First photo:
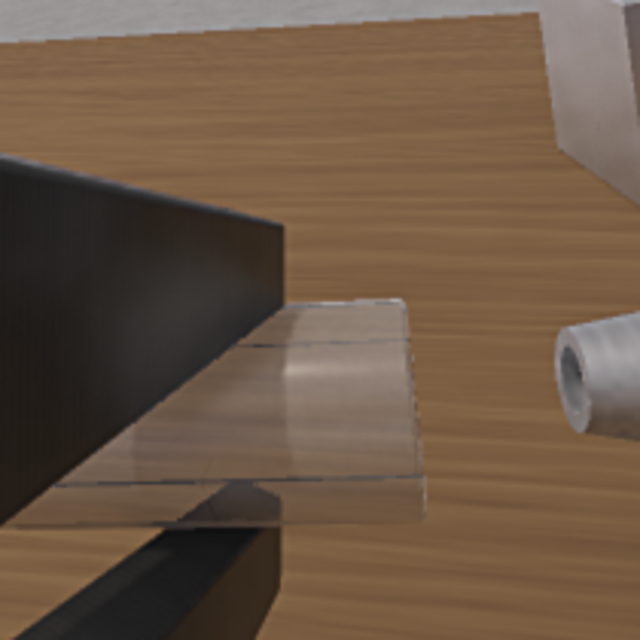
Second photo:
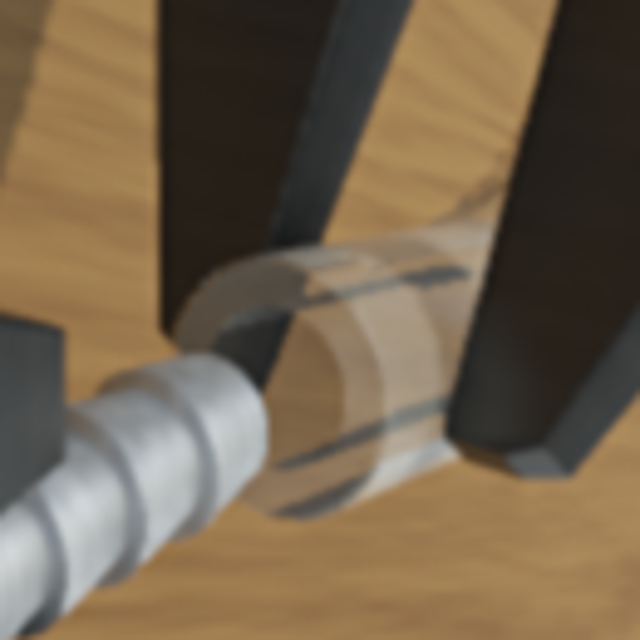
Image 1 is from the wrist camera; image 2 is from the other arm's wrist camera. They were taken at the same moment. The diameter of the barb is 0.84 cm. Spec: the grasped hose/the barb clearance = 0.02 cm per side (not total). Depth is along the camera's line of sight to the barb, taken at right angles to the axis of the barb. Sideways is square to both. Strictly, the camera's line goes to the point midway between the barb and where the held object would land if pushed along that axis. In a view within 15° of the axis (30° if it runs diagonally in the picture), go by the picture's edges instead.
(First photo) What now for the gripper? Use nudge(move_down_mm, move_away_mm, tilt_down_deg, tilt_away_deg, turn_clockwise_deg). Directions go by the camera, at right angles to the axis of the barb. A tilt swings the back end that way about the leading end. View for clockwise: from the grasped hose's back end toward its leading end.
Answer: nudge(-1.5, -3.7, 0, -14, 0)
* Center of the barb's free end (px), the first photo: (572, 379)
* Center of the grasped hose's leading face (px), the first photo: (416, 406)
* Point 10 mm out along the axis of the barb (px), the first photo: (430, 382)
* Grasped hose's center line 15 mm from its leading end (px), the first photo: (208, 413)
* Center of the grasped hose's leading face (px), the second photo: (274, 387)
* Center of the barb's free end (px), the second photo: (214, 417)
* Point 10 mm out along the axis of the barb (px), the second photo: (315, 358)
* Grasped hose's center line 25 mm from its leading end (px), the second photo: (435, 338)
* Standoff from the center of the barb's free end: 10.4 mm
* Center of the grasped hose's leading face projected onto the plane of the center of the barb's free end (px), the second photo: (169, 448)
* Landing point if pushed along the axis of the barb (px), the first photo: (558, 403)

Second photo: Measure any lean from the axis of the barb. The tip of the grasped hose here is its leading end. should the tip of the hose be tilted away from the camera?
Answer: yes

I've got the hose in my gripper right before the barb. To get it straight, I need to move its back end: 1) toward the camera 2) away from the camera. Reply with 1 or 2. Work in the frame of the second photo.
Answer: 1
